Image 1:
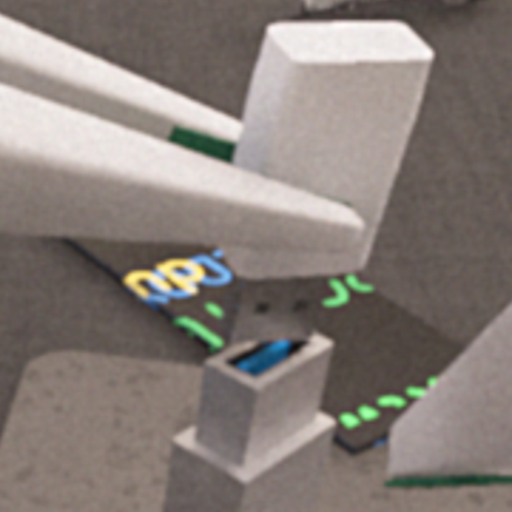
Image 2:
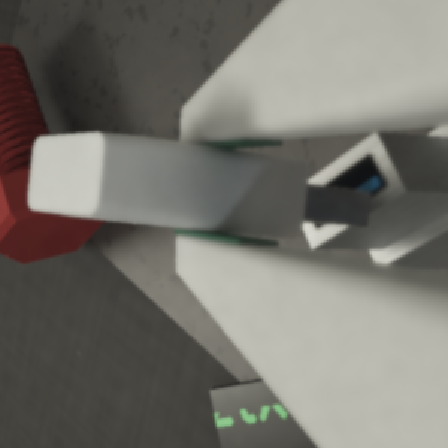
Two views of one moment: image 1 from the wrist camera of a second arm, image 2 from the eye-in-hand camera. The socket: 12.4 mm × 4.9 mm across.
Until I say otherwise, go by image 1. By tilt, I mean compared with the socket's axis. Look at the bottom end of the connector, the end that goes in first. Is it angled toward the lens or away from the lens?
away
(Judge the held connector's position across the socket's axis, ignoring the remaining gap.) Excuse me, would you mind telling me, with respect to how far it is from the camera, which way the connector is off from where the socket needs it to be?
Too far from the camera
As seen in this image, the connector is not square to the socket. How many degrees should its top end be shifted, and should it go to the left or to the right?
4.7 degrees, to the left
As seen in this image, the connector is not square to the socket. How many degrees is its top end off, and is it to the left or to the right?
4.7 degrees, to the right
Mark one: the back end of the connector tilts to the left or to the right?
right
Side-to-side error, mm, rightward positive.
-1.1 mm
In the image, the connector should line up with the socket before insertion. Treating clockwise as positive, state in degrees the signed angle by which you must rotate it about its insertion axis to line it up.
-31.2°
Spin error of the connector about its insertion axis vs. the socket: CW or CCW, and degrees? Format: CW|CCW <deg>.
CW 31.2
